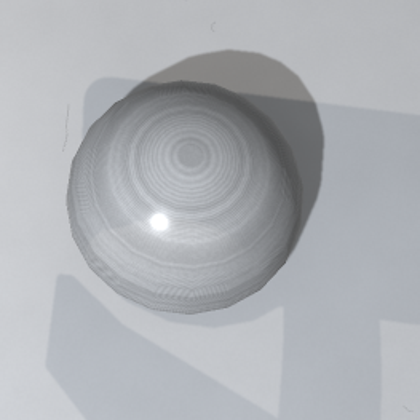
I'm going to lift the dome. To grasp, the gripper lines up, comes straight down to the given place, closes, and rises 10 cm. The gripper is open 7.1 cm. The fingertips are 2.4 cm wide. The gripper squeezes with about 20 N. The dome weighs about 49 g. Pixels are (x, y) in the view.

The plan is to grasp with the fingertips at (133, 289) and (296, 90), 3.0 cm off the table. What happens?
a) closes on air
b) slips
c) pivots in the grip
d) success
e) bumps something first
b
